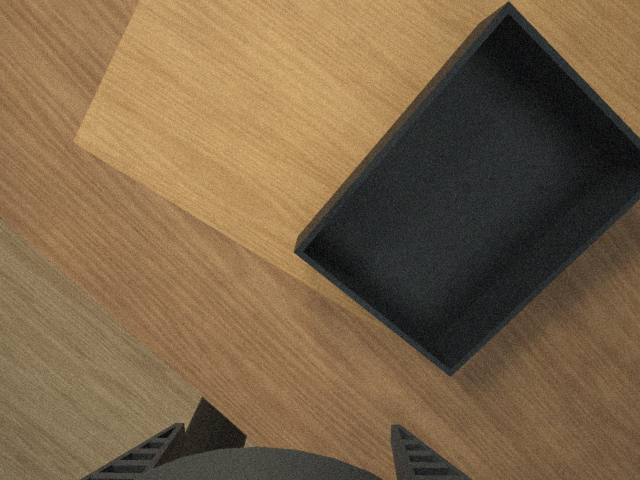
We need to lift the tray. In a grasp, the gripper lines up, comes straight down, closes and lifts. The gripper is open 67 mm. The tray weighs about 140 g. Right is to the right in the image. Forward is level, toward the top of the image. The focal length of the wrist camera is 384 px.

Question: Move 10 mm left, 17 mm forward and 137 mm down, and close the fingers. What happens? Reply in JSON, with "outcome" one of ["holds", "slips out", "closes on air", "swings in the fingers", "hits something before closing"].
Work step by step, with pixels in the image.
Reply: Open fingertips: (240, 255) and (342, 256)
Their height above the table: 20 mm
Way in: clear.
The fingers overlap it by 19 mm from their tips.
Width at the pads: 16 mm
Once gripped, the pads press on it about 20° from head-on.
Weight: about 140 g
Center of mass: (460, 205), 100 mm horizontally from the middle of where it's gripped
The pads can hold that.
Answer: {"outcome": "holds"}
